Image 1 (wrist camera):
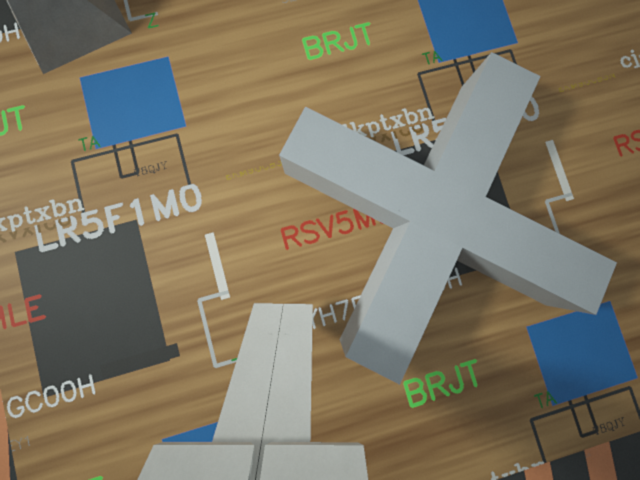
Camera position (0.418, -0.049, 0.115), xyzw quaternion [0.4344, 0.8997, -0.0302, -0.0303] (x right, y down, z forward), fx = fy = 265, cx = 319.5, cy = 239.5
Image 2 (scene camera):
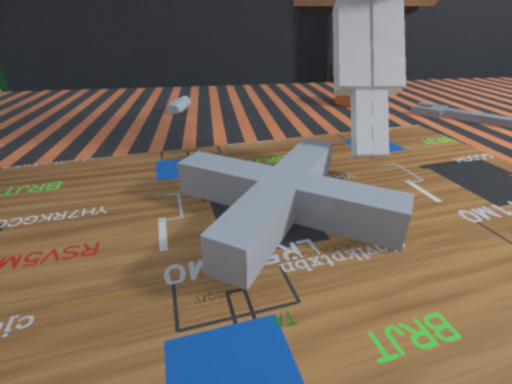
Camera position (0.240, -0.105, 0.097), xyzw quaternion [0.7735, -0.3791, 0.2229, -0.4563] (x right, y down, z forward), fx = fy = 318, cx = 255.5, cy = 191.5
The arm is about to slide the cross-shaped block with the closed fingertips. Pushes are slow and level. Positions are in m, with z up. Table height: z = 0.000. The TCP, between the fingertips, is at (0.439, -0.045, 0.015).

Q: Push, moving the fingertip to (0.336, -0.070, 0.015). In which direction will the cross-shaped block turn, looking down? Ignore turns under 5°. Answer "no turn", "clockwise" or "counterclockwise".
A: clockwise

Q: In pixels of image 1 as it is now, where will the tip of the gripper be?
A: (399, 70)

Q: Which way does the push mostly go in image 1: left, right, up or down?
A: up

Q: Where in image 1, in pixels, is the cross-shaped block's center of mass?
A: (435, 214)

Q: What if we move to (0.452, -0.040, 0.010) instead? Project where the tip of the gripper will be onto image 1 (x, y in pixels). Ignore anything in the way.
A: (276, 347)
